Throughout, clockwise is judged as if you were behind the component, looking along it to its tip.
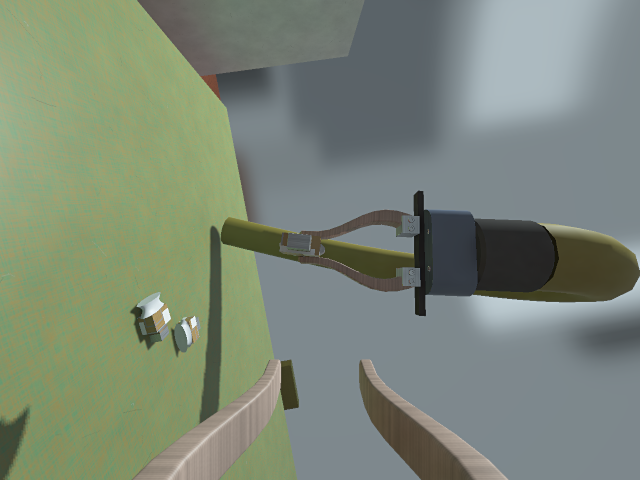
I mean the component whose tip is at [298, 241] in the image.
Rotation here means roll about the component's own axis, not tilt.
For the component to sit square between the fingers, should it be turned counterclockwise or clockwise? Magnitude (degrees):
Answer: 4° clockwise
